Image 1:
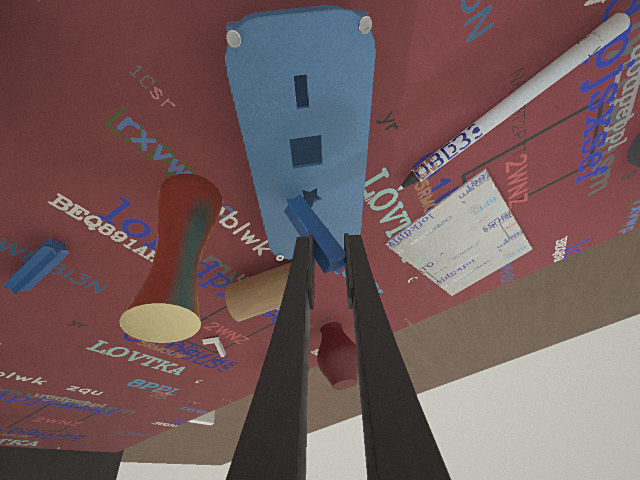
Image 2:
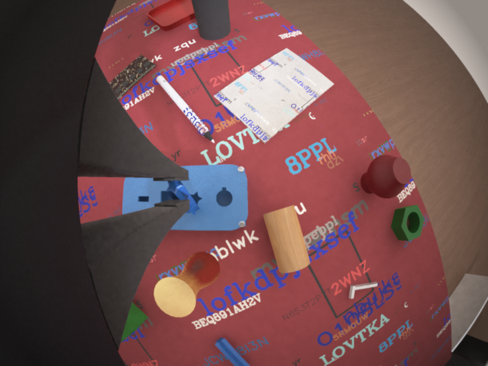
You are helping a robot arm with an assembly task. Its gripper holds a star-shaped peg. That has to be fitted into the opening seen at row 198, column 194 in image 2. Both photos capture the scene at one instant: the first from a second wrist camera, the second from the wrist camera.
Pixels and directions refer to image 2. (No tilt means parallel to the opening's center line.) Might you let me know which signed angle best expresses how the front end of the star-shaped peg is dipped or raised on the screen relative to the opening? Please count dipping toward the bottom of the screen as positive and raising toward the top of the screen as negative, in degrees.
+14°
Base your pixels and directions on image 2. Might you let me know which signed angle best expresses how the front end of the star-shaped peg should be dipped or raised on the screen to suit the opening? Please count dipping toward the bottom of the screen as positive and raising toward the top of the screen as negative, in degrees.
-14°
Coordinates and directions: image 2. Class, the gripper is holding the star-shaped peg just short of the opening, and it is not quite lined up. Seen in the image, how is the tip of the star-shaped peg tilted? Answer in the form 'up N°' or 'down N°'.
down 14°
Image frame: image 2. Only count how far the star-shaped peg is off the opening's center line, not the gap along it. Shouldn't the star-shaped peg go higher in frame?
Yes
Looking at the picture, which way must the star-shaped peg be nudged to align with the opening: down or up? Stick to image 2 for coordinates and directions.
Up
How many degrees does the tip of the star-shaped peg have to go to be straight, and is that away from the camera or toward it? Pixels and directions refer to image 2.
5°, away from the camera
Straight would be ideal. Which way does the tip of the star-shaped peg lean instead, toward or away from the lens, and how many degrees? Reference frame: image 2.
Toward the lens, 5°
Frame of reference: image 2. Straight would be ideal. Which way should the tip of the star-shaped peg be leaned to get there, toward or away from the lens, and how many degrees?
Away from the lens, 5°
